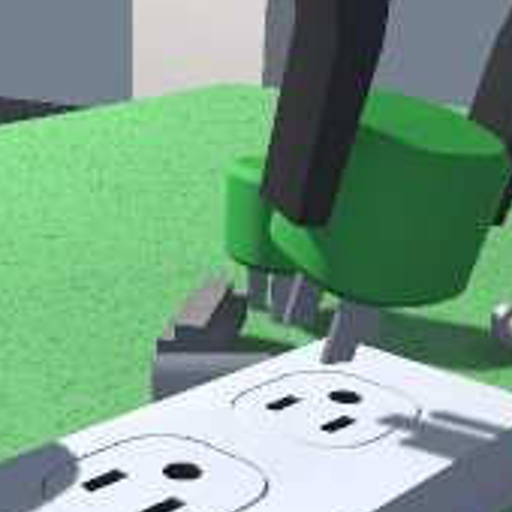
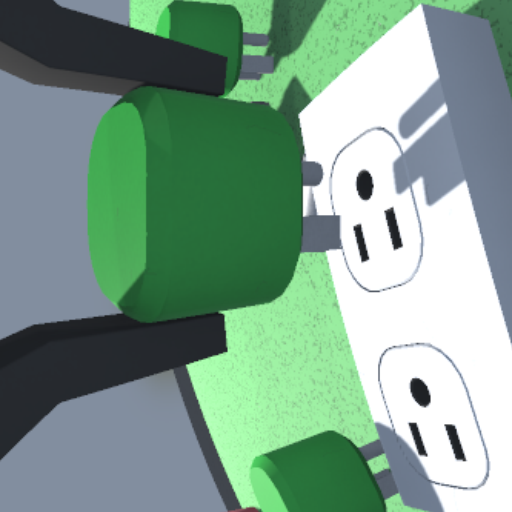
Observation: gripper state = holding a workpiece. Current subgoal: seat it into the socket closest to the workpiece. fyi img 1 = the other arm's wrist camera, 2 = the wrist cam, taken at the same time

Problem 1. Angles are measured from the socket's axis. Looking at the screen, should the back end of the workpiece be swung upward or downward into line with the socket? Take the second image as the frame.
downward

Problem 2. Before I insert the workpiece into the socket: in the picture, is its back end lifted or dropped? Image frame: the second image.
Lifted

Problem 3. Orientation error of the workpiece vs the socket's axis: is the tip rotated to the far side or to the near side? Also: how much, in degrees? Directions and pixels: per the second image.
far side, 14 deg

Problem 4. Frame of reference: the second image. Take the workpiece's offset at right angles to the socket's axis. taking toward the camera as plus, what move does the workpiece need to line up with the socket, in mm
+1.5 mm

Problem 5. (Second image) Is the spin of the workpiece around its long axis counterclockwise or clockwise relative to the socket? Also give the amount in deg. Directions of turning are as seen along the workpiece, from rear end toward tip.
clockwise, 17 deg

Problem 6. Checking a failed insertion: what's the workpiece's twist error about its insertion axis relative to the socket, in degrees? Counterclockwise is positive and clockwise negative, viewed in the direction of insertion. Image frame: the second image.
-17°

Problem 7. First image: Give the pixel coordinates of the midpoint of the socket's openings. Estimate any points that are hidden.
[327, 405]

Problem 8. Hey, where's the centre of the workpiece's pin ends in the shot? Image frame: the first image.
[338, 341]

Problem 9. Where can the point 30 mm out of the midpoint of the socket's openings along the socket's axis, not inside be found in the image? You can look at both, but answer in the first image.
[340, 248]

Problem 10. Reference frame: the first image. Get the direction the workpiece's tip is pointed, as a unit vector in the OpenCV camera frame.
[-0.23, 0.81, 0.54]

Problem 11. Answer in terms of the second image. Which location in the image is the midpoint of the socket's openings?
[370, 212]

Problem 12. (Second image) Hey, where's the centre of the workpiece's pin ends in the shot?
[316, 204]

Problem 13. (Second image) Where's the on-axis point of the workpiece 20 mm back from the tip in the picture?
[232, 204]

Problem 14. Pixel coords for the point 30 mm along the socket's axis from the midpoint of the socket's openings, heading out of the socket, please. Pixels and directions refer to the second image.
[234, 228]

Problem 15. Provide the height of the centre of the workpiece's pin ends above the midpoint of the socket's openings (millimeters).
11.7 mm

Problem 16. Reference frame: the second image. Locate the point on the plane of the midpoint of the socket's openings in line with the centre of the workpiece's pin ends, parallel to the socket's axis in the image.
[365, 199]

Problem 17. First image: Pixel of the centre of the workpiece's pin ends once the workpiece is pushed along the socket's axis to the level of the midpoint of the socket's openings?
[333, 400]
